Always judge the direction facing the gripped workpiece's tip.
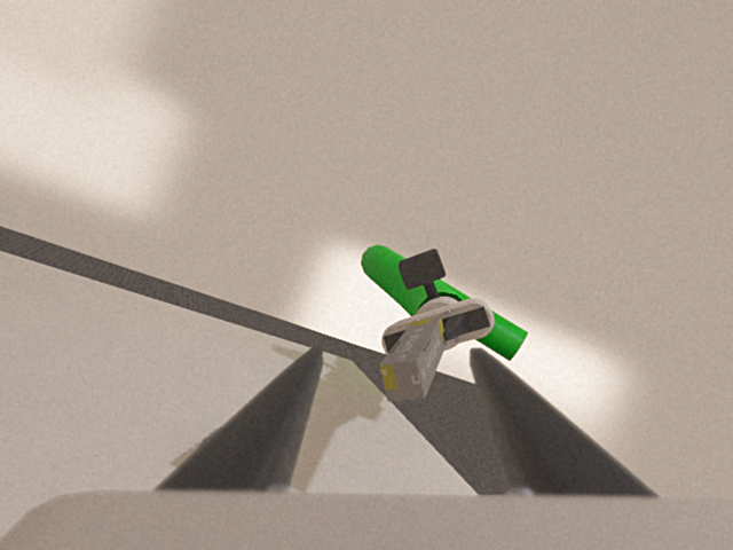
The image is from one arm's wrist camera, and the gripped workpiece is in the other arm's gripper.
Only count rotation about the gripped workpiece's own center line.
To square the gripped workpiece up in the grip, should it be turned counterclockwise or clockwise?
Counterclockwise
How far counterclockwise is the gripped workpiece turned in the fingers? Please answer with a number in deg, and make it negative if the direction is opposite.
-7
